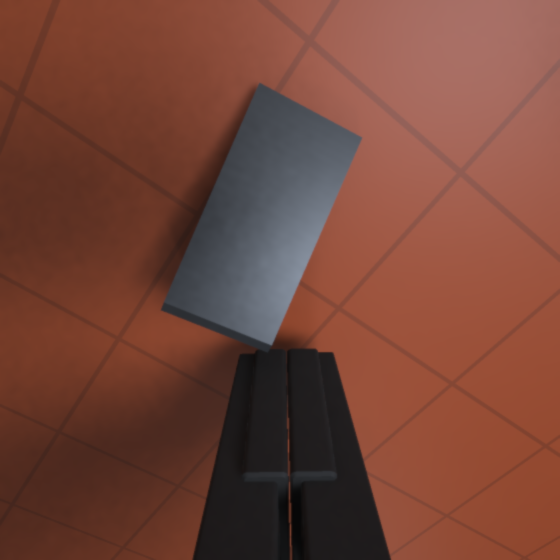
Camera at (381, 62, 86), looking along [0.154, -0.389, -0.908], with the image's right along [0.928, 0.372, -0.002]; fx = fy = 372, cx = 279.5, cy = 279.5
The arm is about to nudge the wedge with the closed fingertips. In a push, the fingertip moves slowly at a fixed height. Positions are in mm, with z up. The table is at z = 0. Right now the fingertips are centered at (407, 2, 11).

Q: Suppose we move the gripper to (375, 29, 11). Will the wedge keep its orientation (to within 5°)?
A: No

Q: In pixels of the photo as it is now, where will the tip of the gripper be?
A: (195, 254)
